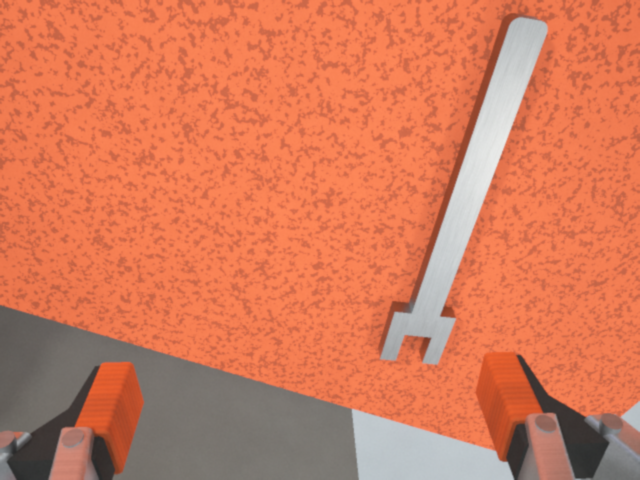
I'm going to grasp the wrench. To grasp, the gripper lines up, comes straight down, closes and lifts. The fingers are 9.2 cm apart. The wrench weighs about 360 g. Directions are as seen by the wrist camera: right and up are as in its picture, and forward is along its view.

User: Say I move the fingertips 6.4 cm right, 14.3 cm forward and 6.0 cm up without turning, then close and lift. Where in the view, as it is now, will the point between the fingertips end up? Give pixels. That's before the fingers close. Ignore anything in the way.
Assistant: (432, 198)

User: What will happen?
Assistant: It's held firmly, and lifts cleanly.

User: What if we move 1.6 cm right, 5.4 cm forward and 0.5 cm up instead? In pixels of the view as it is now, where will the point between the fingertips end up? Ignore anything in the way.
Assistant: (357, 326)

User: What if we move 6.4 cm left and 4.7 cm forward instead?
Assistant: (135, 343)

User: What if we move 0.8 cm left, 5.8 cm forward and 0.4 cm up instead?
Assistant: (293, 327)

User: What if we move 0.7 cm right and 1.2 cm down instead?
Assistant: (336, 422)

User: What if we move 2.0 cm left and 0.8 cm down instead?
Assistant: (237, 405)

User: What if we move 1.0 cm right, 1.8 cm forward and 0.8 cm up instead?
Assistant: (343, 335)

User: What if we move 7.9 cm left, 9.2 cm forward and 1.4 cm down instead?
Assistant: (137, 356)

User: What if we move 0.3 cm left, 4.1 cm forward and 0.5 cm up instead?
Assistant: (304, 332)
